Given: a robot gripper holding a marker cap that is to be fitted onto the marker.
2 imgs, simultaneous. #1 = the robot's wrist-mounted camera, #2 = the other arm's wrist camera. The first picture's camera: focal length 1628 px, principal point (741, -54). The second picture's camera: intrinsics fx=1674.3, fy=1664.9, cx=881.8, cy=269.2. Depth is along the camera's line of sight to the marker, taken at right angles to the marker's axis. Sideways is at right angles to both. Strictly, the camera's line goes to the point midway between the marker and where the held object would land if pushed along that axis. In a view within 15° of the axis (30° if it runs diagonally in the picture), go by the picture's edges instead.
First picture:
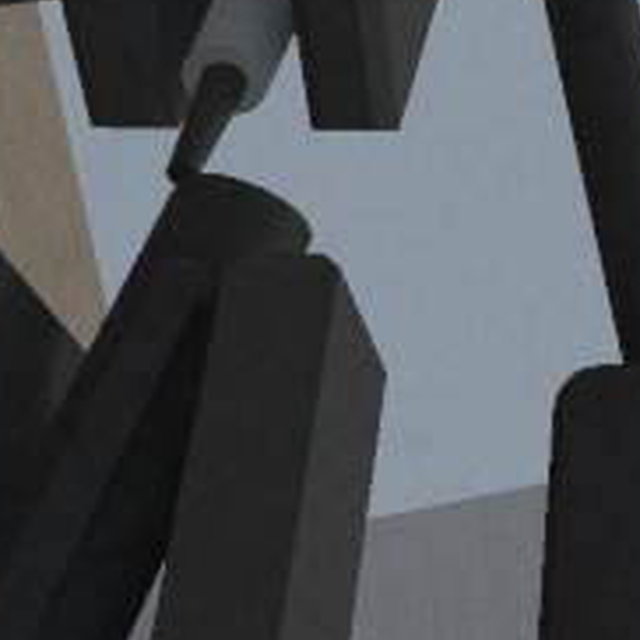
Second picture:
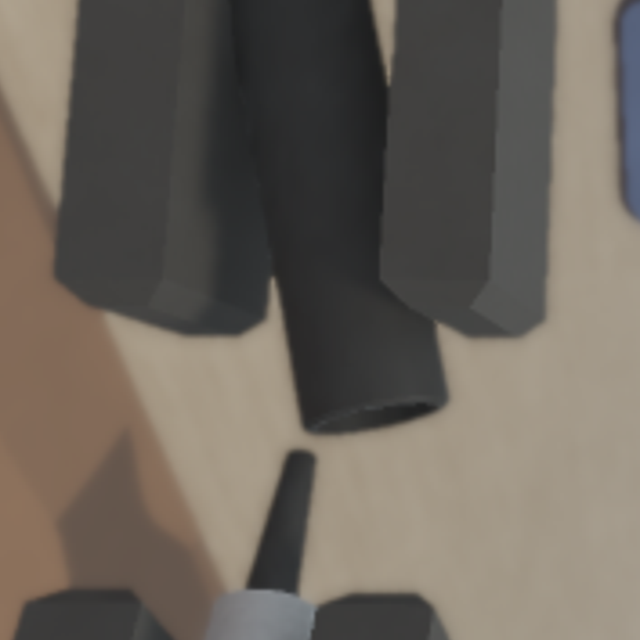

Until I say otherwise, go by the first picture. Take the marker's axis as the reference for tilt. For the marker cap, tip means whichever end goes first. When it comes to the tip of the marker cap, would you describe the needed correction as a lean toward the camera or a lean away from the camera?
Away
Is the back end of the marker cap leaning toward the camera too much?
No
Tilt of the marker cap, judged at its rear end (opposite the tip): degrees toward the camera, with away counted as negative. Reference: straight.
-26°
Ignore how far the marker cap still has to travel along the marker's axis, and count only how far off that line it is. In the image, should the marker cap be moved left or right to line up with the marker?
Left
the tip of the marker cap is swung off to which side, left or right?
right
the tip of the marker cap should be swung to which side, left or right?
left
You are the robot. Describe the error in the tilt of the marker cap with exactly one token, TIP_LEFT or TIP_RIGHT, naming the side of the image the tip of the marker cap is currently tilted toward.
TIP_RIGHT
